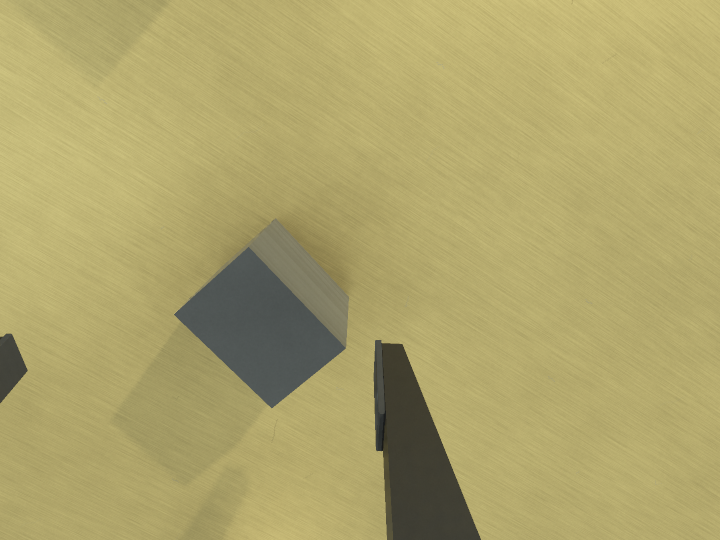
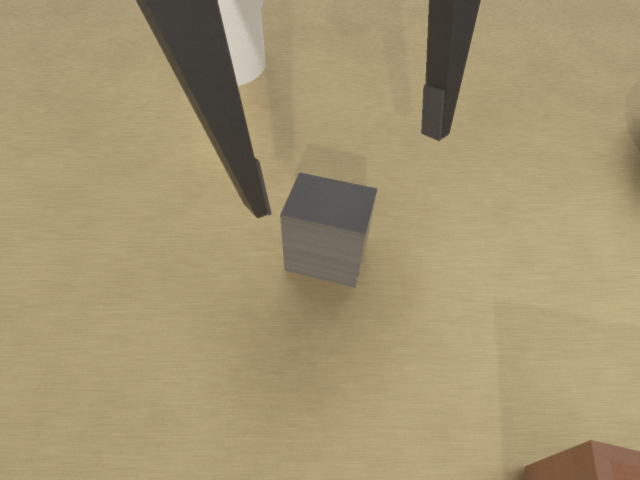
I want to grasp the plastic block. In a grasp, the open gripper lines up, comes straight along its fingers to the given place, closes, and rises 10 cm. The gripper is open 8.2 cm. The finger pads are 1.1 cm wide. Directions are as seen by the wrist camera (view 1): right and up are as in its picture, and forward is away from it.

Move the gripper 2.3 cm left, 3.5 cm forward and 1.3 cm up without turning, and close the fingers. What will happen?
A finger hits the plastic block on the way in.
